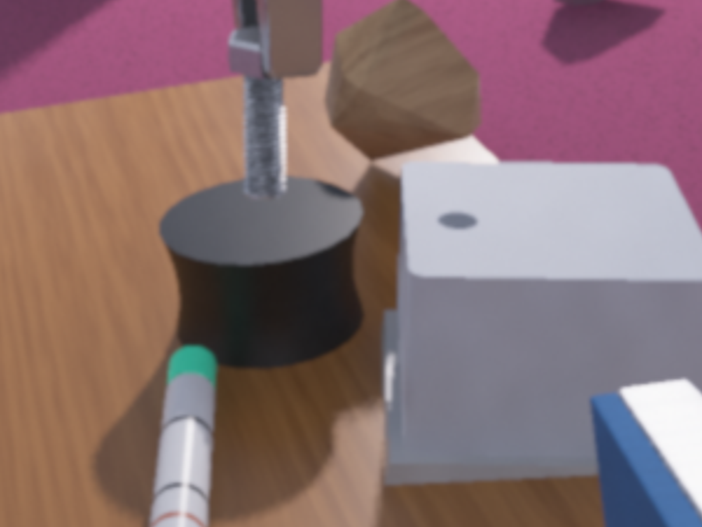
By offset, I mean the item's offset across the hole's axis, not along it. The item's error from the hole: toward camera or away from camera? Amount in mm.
Toward camera, 10 mm.
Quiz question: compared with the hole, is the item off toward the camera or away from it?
Toward it
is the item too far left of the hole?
yes
